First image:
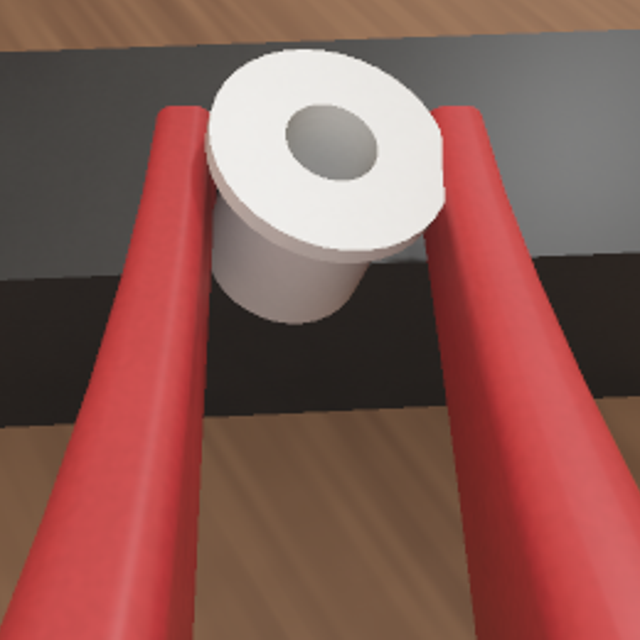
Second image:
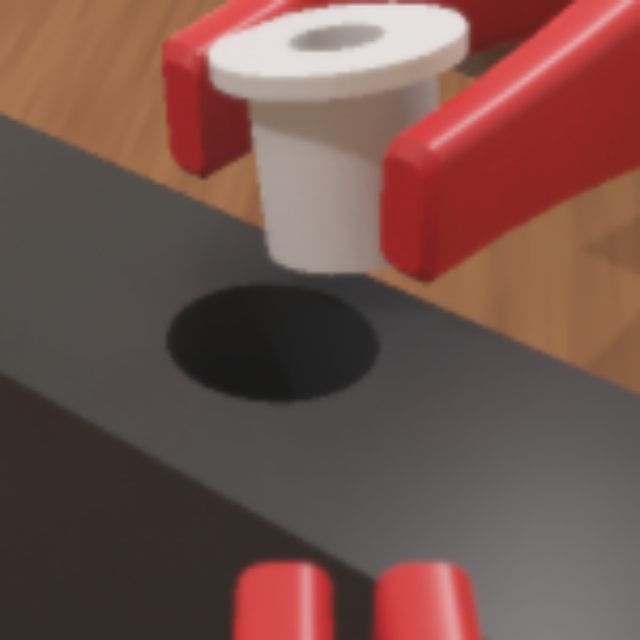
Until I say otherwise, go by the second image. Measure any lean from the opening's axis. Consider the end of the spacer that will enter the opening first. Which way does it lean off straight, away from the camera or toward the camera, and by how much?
Toward the camera, 8°

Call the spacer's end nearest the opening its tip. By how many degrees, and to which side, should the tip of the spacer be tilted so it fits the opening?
10° to the left

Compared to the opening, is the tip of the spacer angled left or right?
Right.

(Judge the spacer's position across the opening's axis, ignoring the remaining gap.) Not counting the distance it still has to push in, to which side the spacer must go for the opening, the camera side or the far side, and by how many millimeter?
To the camera side, 12.5 mm.

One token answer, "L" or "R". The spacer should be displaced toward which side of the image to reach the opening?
L

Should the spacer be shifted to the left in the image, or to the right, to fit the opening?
It should be shifted to the left.
